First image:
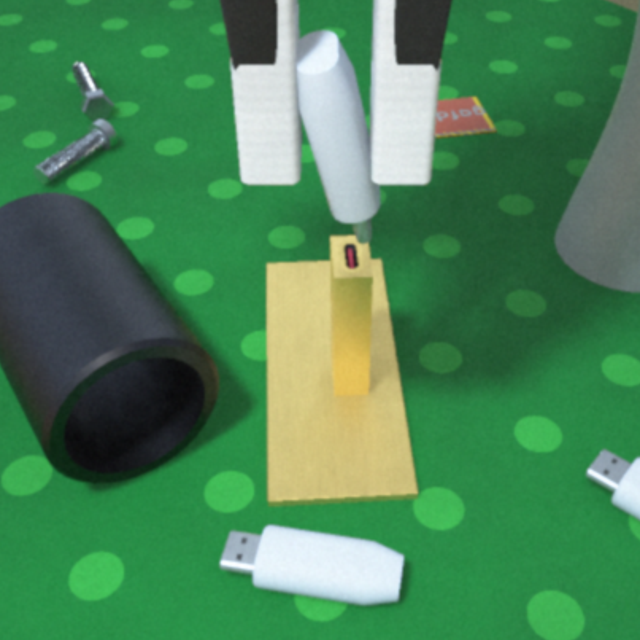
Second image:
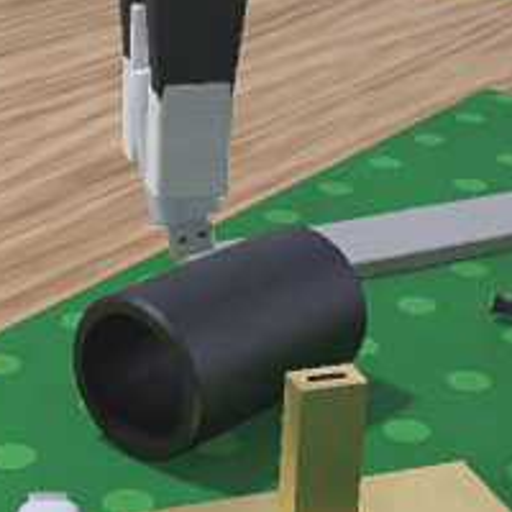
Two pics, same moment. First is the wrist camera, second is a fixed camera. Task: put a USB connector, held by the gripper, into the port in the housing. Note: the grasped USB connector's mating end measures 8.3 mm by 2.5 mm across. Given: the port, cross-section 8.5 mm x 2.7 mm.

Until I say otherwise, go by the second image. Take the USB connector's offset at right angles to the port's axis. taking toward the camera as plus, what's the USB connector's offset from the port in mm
+9.9 mm
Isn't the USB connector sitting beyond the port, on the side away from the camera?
No
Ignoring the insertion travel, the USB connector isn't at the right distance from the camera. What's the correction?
Move it farther from the camera.
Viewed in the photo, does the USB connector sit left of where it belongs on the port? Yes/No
Yes
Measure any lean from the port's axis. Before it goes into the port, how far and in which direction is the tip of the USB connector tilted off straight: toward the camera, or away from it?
8° toward the camera
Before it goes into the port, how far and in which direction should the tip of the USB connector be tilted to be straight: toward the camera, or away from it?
8° away from the camera
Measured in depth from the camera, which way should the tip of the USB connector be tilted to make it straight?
Away from the camera
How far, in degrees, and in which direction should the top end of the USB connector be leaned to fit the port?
14° to the right
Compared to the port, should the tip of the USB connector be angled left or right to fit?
Left.
